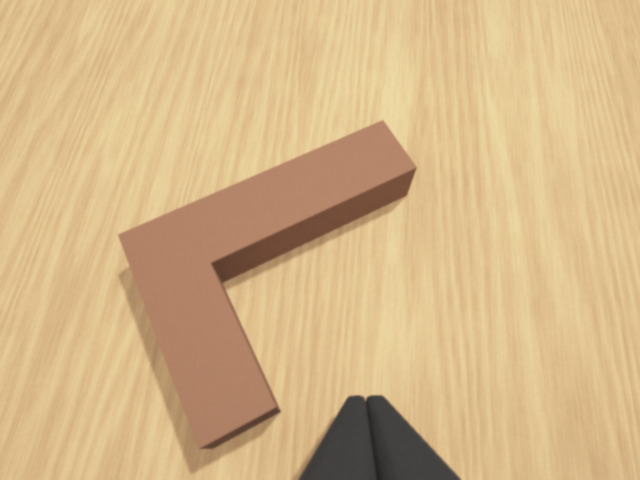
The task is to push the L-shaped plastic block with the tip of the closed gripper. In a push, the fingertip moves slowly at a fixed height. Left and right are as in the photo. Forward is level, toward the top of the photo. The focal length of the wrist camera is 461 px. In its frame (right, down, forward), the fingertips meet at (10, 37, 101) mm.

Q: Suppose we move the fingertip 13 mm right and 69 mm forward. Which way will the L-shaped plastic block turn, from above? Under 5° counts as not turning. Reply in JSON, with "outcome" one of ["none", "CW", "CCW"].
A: {"outcome": "CCW"}
